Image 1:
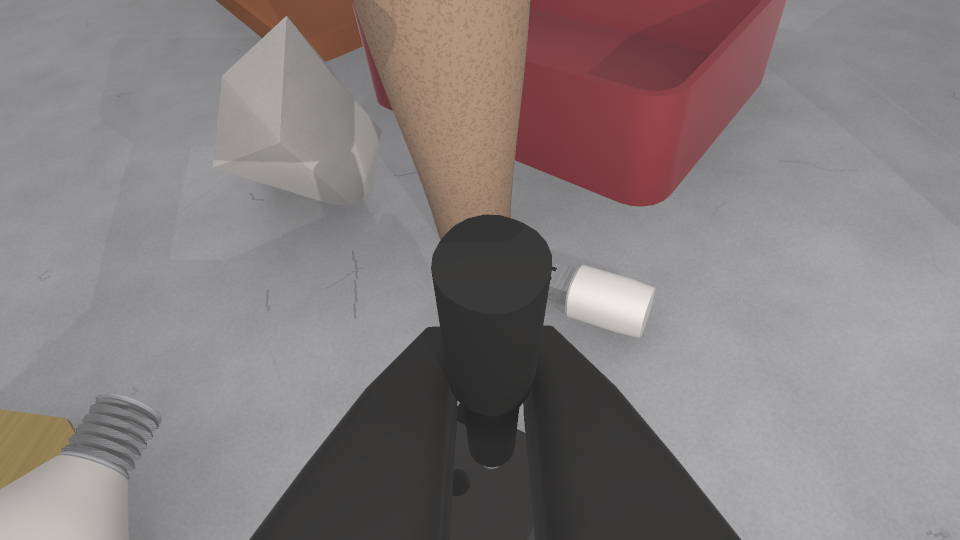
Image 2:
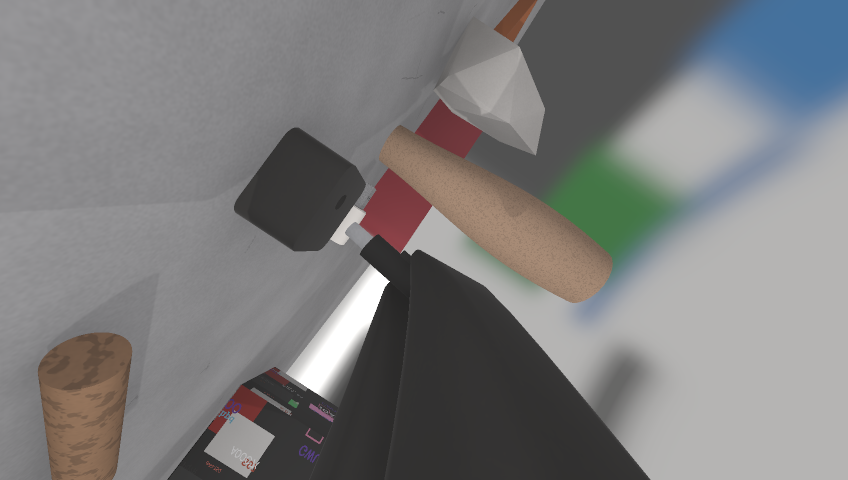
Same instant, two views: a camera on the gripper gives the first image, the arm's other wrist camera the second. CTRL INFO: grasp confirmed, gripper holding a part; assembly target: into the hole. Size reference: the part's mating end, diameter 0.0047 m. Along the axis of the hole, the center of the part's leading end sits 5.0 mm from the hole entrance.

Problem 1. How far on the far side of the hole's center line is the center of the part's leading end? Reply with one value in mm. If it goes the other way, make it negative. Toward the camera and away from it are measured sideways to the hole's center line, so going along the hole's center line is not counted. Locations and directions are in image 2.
5.8
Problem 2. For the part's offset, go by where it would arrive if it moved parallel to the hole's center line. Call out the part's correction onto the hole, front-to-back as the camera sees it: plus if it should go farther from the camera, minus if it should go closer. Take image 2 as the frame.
-5.8 mm
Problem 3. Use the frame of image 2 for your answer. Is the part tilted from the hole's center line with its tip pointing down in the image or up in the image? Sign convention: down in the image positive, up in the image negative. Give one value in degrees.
-8
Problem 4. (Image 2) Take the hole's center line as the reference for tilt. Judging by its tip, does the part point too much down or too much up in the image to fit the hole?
up
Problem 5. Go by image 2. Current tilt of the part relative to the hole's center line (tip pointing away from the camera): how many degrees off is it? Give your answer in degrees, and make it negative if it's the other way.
4
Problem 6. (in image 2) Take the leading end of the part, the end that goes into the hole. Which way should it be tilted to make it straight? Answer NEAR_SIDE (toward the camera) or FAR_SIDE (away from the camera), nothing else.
NEAR_SIDE
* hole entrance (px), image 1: [457, 482]
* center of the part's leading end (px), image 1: [491, 456]
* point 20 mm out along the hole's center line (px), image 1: [442, 433]
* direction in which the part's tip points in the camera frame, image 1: [0.01, 0.55, 0.83]
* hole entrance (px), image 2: [340, 202]
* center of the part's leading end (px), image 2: [350, 227]
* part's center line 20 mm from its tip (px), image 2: [402, 273]
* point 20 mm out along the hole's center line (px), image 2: [402, 243]
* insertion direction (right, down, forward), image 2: [-0.83, -0.56, -0.03]
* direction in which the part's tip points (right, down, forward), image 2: [-0.75, -0.66, 0.06]
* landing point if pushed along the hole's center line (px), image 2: [336, 218]
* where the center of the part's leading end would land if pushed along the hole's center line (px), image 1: [493, 467]
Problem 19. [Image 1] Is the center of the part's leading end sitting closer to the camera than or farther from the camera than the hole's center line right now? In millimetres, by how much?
farther, 0.9 mm
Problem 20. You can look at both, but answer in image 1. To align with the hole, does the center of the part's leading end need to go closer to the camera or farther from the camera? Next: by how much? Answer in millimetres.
closer, 0.9 mm
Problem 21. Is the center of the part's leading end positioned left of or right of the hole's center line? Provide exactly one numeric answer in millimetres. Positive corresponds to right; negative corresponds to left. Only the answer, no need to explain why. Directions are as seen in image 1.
7.2
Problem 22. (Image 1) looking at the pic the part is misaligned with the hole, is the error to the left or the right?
to the right
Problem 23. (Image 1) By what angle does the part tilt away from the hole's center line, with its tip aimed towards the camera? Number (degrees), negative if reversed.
-9
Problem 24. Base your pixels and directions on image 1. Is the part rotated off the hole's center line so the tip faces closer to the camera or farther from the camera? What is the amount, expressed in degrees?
farther, 9°
